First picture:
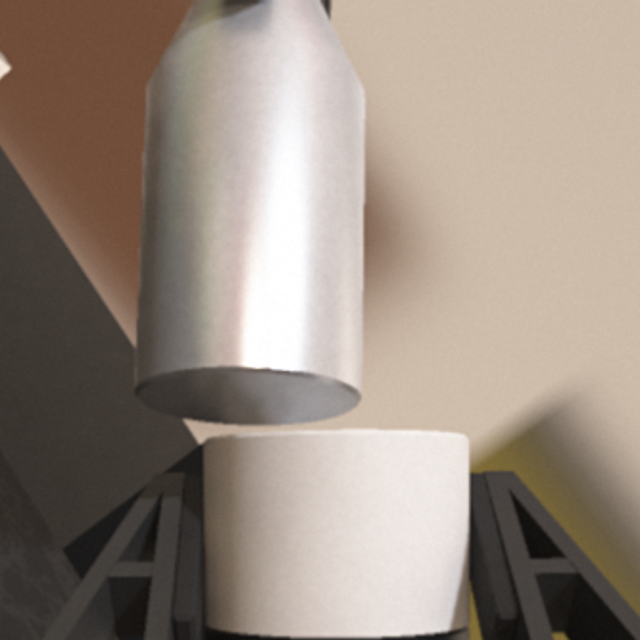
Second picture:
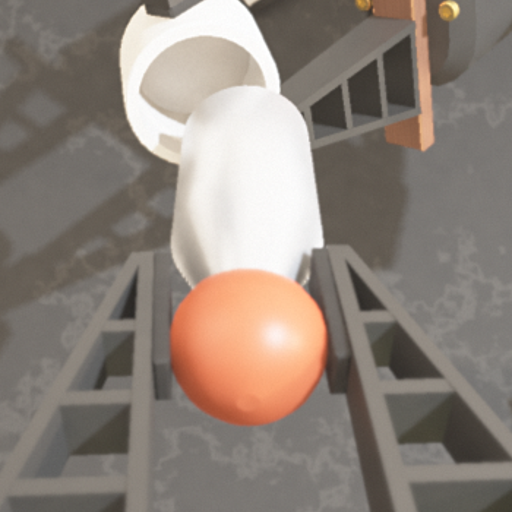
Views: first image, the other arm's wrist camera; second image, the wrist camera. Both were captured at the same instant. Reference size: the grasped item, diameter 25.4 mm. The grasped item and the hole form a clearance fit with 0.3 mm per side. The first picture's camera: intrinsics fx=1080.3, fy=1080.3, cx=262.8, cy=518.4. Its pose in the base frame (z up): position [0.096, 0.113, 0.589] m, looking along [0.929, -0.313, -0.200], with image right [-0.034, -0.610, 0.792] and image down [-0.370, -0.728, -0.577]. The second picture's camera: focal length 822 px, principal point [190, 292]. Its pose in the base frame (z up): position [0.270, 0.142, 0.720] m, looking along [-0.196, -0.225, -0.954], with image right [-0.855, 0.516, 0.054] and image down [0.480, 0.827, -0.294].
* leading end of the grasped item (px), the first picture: [247, 401]
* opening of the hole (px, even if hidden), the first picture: [334, 438]
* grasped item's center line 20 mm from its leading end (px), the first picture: [252, 231]
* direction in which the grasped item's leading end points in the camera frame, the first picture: [-0.02, 0.99, -0.13]
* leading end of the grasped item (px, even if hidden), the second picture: [245, 143]
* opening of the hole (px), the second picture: [202, 99]
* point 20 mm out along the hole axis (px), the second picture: [216, 146]
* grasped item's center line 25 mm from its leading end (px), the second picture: [245, 210]
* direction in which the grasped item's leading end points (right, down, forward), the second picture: [0.05, -0.62, 0.78]
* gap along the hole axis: 3.8 mm
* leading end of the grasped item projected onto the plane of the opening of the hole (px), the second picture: [242, 134]
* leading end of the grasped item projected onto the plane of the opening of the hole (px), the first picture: [248, 436]
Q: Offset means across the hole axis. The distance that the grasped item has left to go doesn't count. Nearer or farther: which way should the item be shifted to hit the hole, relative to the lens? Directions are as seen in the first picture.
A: Farther
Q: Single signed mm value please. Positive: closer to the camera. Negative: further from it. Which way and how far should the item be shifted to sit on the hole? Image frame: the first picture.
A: -6.2
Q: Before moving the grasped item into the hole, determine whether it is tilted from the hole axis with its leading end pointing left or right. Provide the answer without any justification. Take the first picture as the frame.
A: left
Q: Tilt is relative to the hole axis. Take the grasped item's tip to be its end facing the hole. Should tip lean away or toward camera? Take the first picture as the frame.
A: away
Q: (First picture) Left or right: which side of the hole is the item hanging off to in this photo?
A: left
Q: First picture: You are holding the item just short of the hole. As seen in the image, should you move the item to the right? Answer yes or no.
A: Yes
